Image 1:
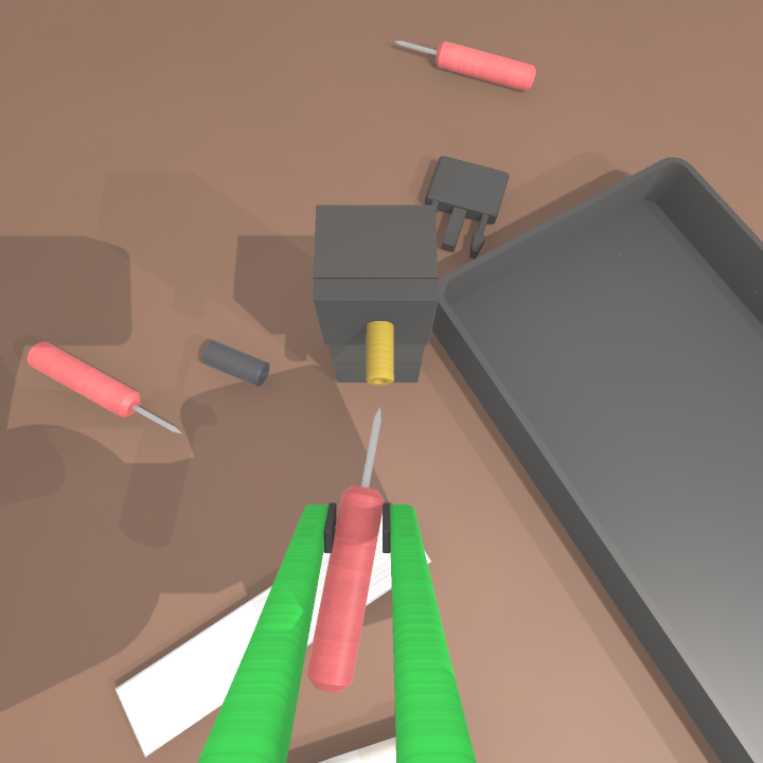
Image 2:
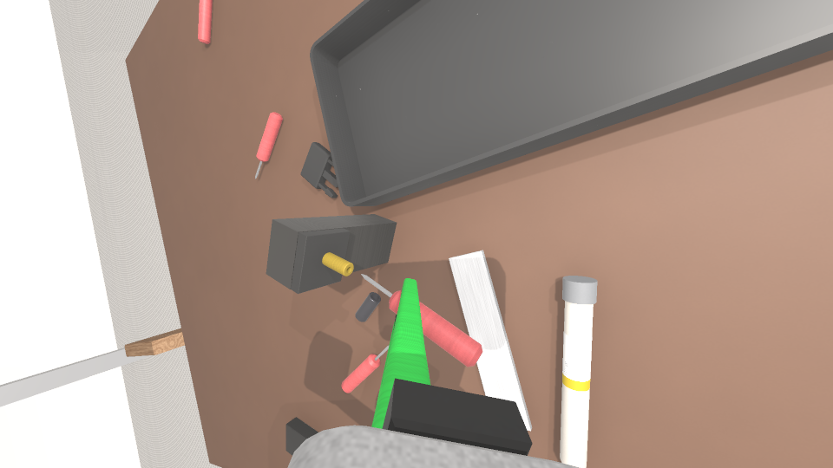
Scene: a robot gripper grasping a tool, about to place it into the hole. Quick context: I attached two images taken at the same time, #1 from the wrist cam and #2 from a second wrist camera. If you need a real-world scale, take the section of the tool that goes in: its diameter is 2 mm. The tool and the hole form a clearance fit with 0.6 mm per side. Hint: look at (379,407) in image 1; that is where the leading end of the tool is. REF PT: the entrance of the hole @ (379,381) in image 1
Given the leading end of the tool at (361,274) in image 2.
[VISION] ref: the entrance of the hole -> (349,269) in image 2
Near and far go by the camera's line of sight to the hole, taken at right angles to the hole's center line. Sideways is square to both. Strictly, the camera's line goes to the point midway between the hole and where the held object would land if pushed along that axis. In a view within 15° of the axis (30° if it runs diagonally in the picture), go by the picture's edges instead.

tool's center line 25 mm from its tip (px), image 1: (361,503)
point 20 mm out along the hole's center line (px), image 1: (379,457)
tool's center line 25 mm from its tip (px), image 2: (399,301)
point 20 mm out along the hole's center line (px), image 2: (379,285)
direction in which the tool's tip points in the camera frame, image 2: [-0.79, -0.47, 0.38]
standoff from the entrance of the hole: 6.5 mm
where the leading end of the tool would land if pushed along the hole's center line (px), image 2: (351,269)
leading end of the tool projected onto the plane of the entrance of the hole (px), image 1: (379,384)
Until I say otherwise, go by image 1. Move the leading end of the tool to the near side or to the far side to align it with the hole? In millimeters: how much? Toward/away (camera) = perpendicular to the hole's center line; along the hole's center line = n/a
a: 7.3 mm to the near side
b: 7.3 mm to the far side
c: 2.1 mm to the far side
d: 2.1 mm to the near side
d
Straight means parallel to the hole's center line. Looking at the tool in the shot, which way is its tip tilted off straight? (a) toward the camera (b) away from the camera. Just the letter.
a
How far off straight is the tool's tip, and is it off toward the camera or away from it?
3.1°, toward the camera
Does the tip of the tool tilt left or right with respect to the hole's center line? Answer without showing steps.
right
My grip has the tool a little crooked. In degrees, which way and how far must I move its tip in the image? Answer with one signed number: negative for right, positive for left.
10.3°
